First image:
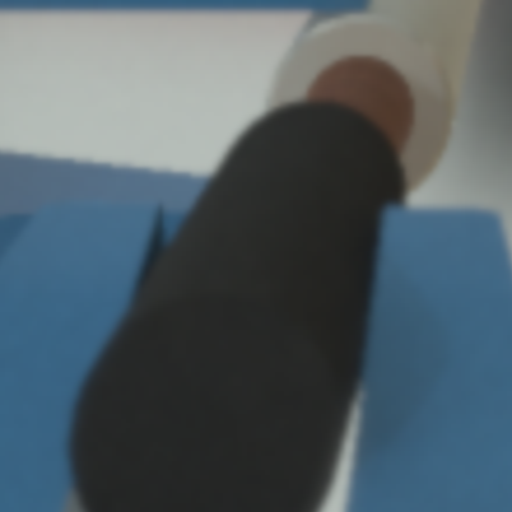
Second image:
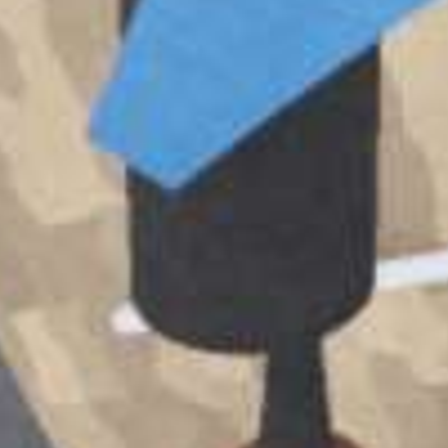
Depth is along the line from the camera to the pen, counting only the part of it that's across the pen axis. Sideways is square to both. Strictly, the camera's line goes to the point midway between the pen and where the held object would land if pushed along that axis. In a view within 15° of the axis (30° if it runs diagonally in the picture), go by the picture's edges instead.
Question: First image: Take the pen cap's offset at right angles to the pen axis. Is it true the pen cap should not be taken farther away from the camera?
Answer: No
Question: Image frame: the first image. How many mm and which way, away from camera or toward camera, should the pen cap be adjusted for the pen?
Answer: 2 mm away from the camera.
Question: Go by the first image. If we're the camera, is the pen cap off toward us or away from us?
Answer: toward us
